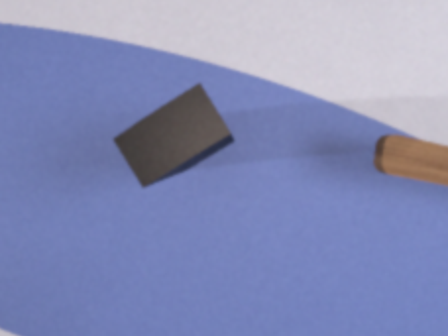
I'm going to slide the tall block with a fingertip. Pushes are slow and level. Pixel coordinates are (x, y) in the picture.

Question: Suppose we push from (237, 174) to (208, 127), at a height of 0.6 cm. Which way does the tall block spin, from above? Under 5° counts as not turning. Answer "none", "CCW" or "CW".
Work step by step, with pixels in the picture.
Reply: In the picture, it goes mostly up.
The center of mass is at (191, 139). Projected to the push's height, it's at (201, 142).
The push's line passes right of the center of mass.
Pushing up, right of the center of mass, turns it counterclockwise.
Answer: CCW
